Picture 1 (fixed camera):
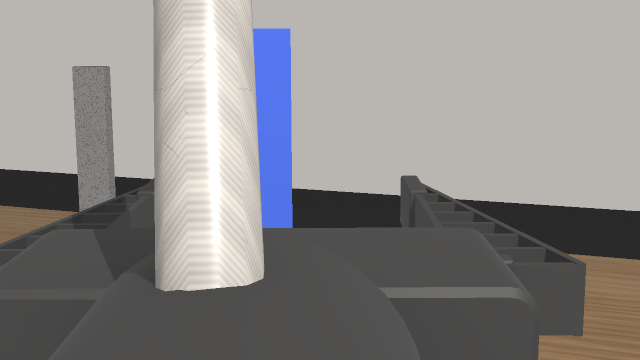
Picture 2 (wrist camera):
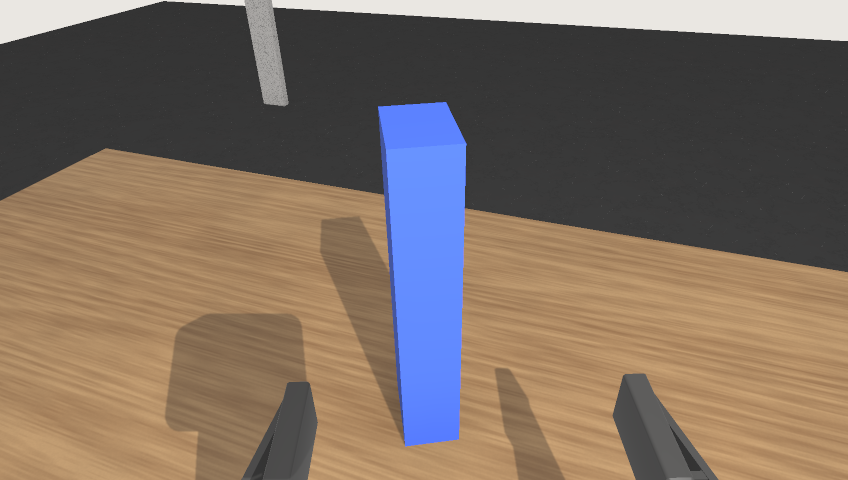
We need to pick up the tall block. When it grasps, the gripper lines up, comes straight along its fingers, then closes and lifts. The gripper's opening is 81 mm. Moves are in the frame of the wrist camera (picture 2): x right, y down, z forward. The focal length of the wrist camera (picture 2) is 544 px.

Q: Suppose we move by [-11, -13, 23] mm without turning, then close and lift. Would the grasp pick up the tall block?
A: No.

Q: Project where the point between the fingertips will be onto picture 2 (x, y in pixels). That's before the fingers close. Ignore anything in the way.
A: [424, 336]
